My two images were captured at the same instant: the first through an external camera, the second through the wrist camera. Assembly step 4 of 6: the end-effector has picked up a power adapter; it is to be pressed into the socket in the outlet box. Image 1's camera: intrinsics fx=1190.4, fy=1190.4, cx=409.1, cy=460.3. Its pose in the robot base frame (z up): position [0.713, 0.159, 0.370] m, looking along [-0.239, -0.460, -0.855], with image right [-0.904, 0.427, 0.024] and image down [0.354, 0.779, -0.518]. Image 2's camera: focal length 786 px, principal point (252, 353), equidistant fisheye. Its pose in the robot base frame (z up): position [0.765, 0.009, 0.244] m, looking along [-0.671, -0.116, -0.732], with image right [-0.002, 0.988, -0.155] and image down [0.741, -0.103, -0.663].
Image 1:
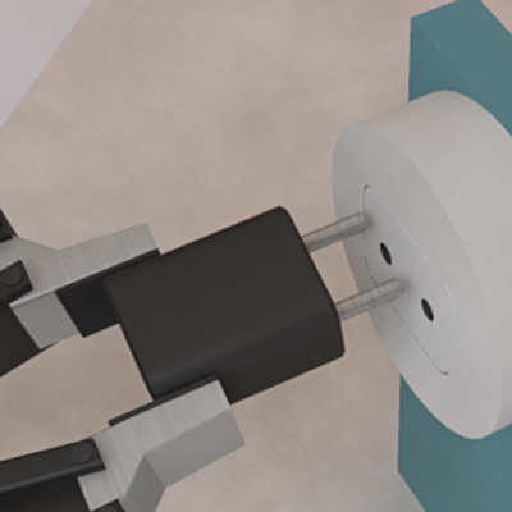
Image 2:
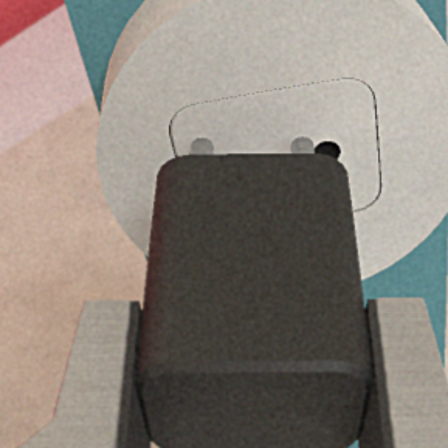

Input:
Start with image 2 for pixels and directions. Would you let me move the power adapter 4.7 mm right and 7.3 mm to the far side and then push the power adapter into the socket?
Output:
No. Tilt the power adapter's back end 5.7° right and 6.9° to the near side, pivoting on its tip. Turn it 8.3° counterclockwise, as seen from its back end. Then make that move, and slide it straight in.
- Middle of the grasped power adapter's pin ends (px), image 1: (382, 252)
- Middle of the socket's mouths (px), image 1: (406, 281)
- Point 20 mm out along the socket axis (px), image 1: (329, 315)
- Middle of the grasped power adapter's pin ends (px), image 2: (252, 144)
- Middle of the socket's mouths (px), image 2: (279, 160)
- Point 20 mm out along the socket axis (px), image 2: (292, 220)
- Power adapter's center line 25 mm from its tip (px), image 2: (252, 238)
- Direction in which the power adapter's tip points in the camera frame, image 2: [-0.01, -0.82, 0.58]
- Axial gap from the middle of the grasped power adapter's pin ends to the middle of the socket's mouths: 3.5 mm
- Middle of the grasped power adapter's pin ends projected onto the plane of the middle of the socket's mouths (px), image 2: (250, 134)
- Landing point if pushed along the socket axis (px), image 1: (396, 246)
